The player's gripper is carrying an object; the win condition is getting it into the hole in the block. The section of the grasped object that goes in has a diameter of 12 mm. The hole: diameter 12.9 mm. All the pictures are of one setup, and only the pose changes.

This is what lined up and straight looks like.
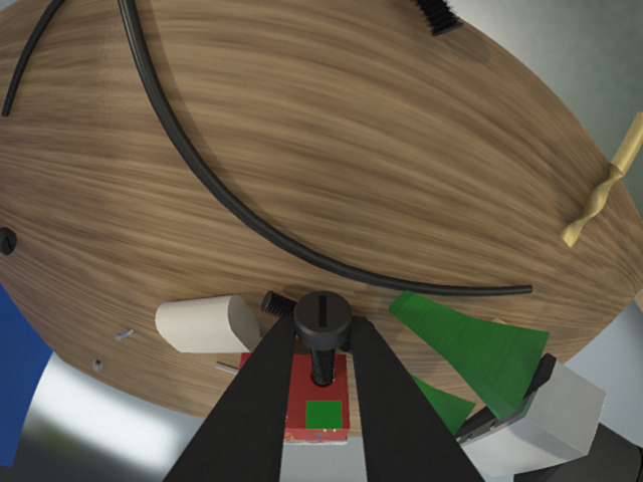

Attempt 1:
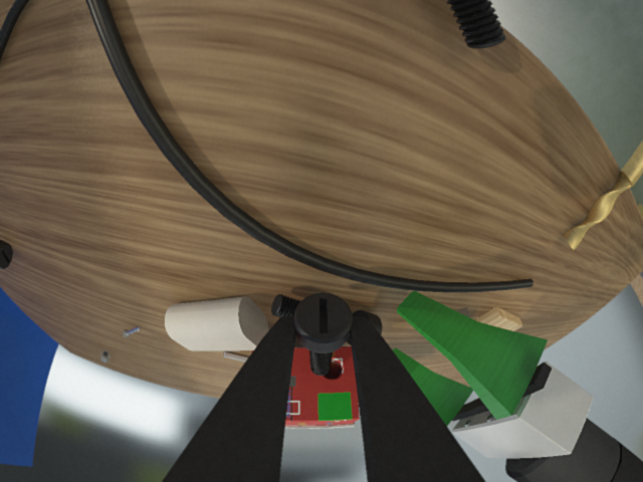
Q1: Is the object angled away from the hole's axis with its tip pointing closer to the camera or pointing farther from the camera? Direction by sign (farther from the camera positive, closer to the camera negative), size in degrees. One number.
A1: -1
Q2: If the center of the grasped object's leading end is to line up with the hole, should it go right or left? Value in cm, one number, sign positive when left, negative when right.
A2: -0.73
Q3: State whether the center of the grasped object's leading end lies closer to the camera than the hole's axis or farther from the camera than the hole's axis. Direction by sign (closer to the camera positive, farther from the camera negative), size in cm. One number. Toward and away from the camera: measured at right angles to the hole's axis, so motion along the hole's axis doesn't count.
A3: 0.06
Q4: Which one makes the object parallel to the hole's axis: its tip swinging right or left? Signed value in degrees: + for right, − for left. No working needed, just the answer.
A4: 2
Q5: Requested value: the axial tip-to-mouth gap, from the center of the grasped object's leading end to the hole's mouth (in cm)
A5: 0.51 cm

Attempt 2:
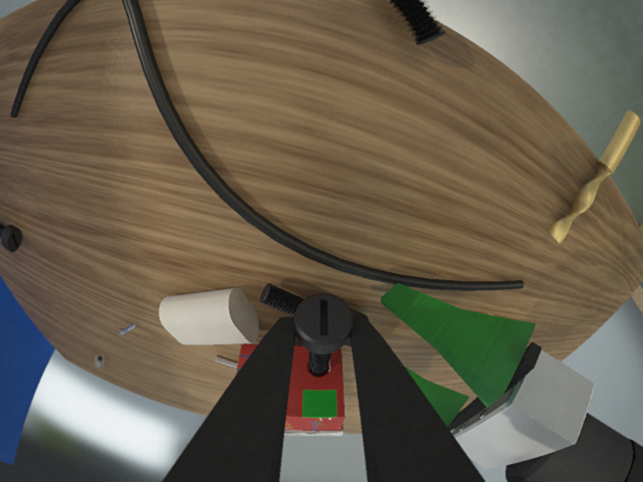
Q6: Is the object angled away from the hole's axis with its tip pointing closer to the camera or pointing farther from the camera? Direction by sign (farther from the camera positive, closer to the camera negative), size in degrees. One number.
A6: 9
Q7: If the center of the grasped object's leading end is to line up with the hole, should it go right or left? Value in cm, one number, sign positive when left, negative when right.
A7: -0.02
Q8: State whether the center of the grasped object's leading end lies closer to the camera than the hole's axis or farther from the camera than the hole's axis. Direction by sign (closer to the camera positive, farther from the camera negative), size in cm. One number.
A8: 0.00
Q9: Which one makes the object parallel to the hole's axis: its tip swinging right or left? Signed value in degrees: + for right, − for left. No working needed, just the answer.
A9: 2
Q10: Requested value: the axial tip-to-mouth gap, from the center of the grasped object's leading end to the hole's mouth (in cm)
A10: 0.32 cm

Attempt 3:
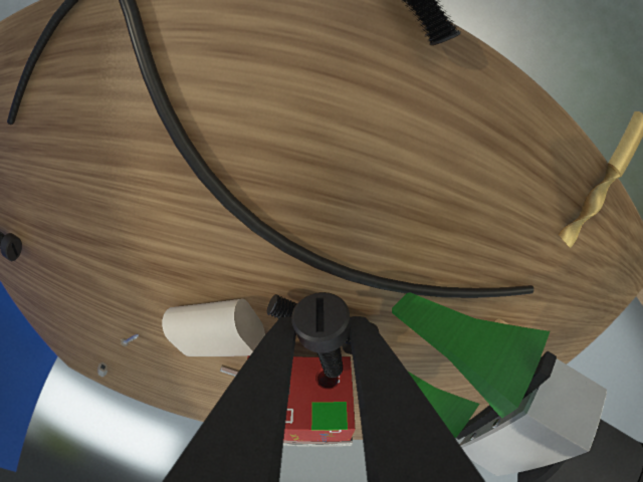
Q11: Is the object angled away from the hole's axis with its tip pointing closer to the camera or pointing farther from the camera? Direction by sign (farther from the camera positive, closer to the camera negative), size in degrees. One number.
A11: 6
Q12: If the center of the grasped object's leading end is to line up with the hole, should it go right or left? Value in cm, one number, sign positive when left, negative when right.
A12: 0.30
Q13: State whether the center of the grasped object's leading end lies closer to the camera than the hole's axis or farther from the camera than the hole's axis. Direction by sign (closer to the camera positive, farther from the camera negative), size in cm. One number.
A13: -0.44
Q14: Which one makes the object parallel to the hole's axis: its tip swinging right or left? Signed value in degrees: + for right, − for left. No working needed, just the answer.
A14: -5
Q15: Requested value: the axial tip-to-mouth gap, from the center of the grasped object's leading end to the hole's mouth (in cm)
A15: 0.36 cm

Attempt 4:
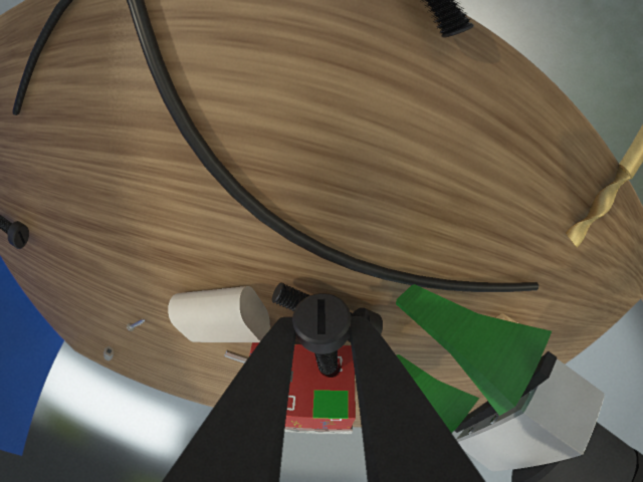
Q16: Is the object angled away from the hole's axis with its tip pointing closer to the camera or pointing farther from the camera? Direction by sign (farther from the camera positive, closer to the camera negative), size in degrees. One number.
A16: 6
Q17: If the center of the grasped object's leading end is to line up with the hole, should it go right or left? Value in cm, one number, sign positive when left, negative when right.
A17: -0.18
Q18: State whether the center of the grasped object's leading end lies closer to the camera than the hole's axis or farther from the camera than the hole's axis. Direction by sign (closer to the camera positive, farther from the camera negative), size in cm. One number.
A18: 0.00
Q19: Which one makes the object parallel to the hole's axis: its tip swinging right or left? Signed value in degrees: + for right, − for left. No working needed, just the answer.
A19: -2
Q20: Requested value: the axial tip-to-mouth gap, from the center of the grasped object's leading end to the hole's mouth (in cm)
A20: 0.12 cm

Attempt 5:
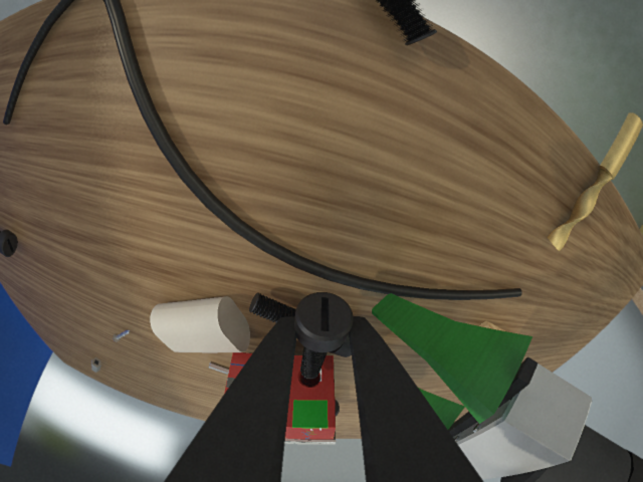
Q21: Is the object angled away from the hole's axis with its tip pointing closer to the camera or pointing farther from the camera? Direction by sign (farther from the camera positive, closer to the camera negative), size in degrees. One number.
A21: 5
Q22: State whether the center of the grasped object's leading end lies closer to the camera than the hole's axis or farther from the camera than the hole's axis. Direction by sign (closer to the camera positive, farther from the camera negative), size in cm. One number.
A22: -0.21
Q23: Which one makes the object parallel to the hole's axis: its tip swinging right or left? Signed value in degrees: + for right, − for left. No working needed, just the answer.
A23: 7
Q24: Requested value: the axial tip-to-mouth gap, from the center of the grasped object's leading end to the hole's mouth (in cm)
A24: 0.47 cm
